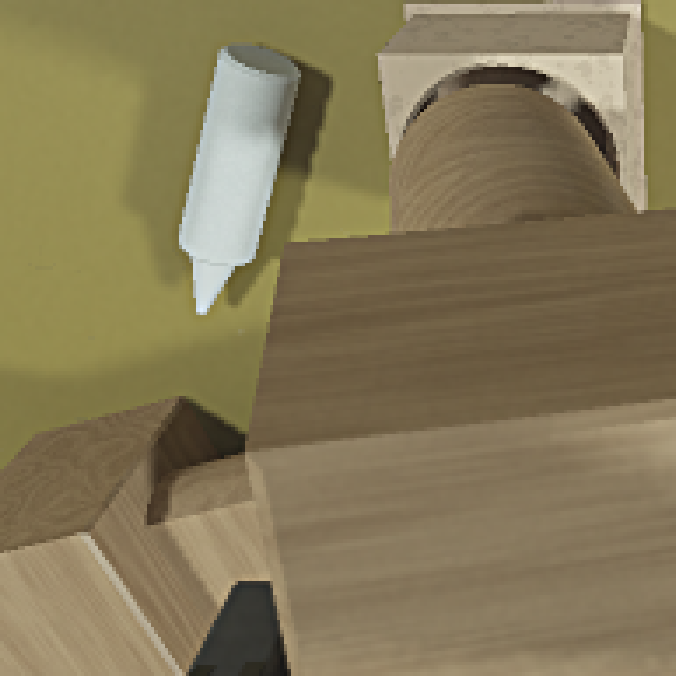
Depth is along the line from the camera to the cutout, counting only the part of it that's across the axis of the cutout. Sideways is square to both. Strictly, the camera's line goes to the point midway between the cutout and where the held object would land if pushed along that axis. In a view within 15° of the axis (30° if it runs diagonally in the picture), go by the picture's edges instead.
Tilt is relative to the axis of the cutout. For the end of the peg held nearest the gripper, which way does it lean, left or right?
right
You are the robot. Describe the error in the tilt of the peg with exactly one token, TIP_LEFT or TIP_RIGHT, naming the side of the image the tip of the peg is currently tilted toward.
TIP_LEFT
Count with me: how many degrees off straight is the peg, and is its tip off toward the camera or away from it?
8 degrees, away from the camera.
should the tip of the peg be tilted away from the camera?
no
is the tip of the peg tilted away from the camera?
yes
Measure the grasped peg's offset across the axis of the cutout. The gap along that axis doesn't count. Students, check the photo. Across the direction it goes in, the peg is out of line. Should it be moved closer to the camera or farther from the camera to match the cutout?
Closer
